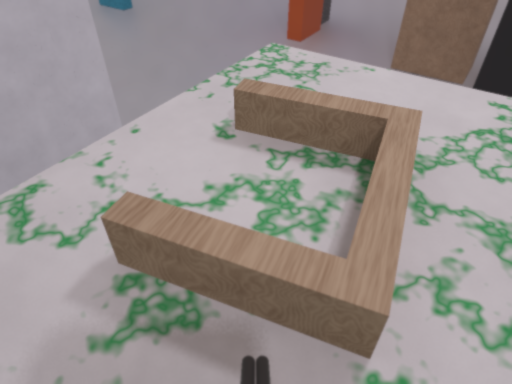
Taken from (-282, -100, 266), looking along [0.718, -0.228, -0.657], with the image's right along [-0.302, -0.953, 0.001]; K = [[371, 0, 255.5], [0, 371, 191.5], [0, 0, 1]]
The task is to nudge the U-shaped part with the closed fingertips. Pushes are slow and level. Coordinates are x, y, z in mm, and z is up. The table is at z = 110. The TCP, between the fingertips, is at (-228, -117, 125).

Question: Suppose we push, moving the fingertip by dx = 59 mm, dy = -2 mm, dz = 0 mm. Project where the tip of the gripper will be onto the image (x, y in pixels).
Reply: (223, 257)

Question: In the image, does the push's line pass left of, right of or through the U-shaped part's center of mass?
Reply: Left of it

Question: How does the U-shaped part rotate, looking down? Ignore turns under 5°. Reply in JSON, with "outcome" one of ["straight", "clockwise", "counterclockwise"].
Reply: {"outcome": "clockwise"}

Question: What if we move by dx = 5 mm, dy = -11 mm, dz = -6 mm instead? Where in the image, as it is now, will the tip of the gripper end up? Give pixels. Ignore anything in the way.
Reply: (279, 364)
